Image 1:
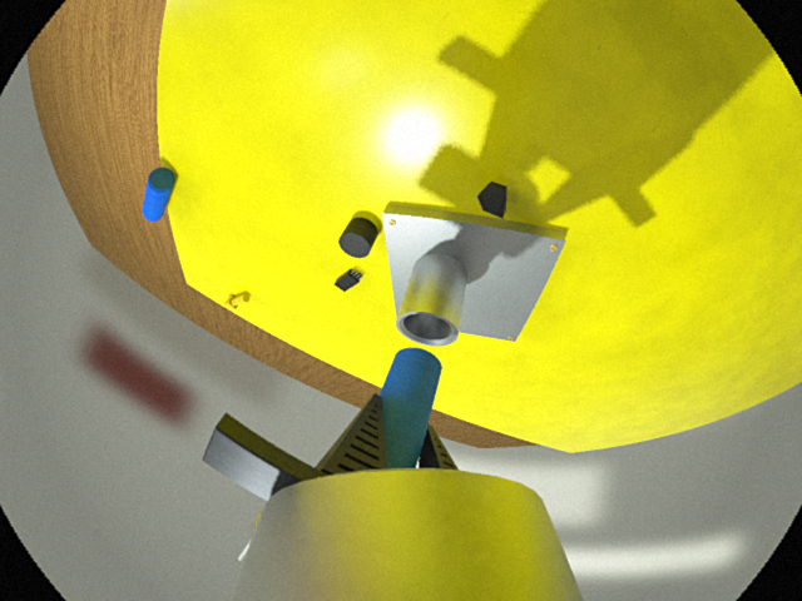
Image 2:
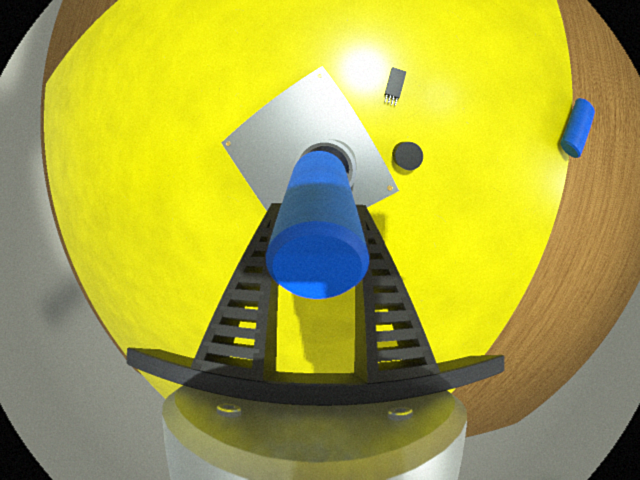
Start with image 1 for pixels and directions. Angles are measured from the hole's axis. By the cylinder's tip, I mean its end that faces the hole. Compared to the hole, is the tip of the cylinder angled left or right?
Right.
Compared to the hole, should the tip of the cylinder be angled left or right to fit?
Left.
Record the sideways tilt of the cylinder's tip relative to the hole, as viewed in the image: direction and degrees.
Right, 3°
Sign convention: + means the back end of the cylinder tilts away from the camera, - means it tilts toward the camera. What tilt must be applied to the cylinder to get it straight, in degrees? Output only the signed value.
+14
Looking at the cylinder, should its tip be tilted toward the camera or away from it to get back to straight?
toward
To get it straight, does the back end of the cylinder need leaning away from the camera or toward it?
Away from the camera
